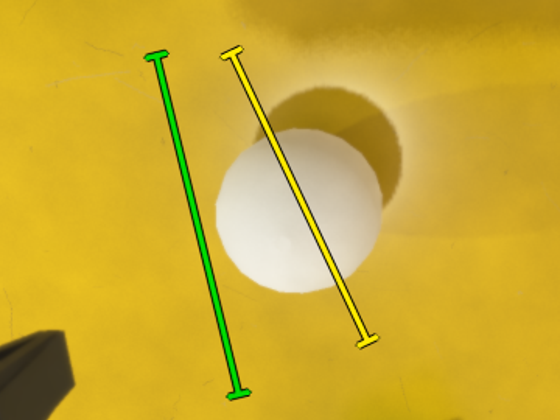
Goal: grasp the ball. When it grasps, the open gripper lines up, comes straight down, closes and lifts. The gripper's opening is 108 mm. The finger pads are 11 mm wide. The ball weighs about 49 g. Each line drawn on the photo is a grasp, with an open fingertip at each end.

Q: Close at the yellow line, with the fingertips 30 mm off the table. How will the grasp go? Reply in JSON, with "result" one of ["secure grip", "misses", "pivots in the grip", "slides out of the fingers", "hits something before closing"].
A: {"result": "secure grip"}
